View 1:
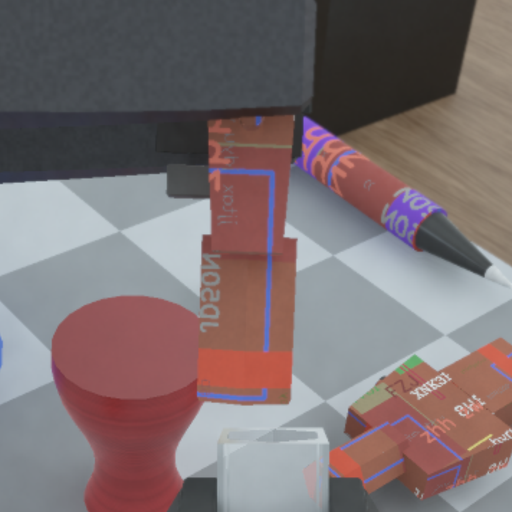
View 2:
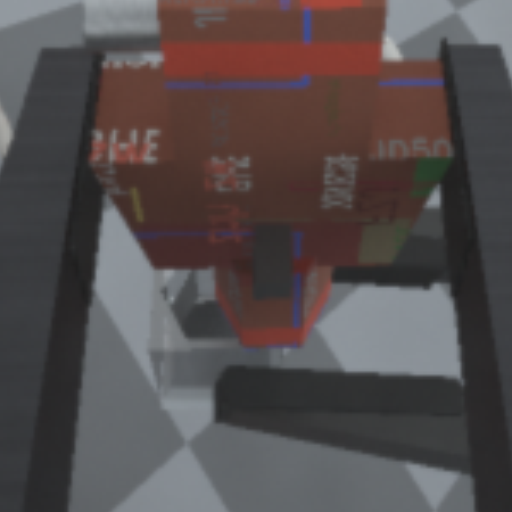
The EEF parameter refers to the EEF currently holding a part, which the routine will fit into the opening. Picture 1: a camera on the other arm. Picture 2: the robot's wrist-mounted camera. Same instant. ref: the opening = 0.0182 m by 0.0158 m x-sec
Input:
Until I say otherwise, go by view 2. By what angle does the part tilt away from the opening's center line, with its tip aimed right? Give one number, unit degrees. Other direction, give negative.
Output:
-0.1
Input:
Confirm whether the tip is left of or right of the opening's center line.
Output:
right
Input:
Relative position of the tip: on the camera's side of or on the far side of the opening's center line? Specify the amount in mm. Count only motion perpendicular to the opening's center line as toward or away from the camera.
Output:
camera's side, 5.3 mm
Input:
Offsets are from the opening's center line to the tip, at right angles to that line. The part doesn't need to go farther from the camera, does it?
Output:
Yes, it does.
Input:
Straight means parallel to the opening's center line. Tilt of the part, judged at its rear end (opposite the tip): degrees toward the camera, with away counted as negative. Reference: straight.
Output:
-2.2°
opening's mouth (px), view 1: (272, 435)
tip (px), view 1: (244, 400)
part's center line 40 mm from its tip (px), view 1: (253, 153)
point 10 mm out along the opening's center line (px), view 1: (272, 378)
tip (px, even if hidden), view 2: (272, 301)
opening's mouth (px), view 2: (217, 289)
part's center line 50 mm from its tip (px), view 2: (272, 130)
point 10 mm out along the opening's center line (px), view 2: (215, 265)
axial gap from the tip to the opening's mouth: 7.0 mm
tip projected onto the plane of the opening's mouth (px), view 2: (272, 317)
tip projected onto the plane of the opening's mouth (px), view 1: (244, 442)
